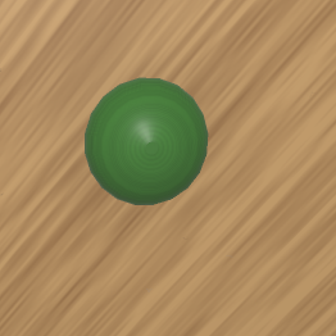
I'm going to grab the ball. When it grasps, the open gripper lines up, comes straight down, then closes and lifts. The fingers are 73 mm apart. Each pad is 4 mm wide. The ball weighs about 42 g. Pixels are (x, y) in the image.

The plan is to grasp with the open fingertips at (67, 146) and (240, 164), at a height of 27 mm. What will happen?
It's held firmly, and lifts cleanly.
